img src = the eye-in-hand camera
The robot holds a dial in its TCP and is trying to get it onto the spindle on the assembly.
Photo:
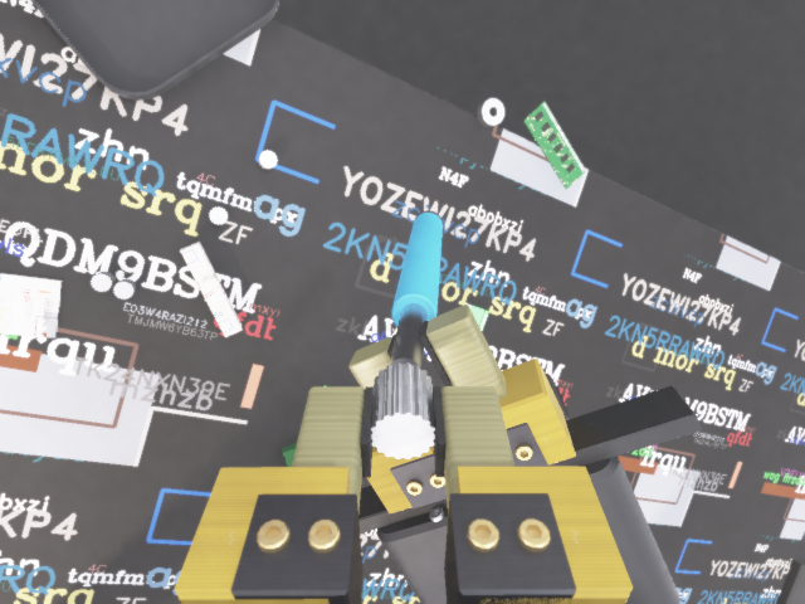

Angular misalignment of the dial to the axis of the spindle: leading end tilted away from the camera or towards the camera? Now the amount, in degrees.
5 degrees towards
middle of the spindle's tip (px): (404,372)
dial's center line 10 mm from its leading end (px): (403,413)
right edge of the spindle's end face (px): (421,374)
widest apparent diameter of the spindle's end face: 33 px
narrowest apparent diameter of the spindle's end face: 27 px
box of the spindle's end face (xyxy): [388, 358, 421, 385]
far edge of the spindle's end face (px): (402,385)
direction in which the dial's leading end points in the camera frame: [0.00, -0.53, 0.85]
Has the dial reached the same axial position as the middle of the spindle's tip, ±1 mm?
no
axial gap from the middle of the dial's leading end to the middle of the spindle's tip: 6.0 mm
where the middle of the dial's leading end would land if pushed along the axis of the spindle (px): (404,372)
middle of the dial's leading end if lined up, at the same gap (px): (402,385)
